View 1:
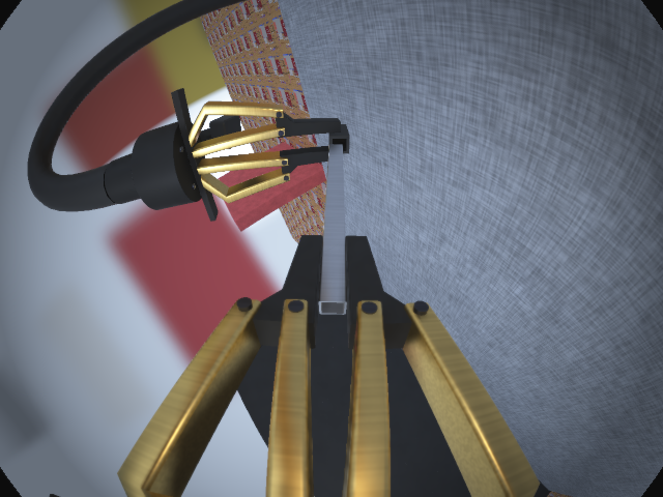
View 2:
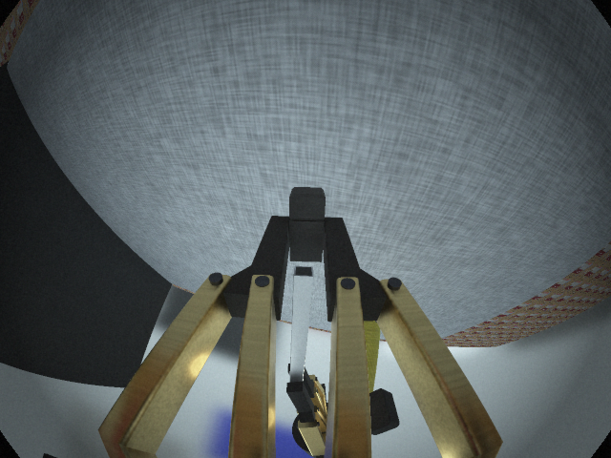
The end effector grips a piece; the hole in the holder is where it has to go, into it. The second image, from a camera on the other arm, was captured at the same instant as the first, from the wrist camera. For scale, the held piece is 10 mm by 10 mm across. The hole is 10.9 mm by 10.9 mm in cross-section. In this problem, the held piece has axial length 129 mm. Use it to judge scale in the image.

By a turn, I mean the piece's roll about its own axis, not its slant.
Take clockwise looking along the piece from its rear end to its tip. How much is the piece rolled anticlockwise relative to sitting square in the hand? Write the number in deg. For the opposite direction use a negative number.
0
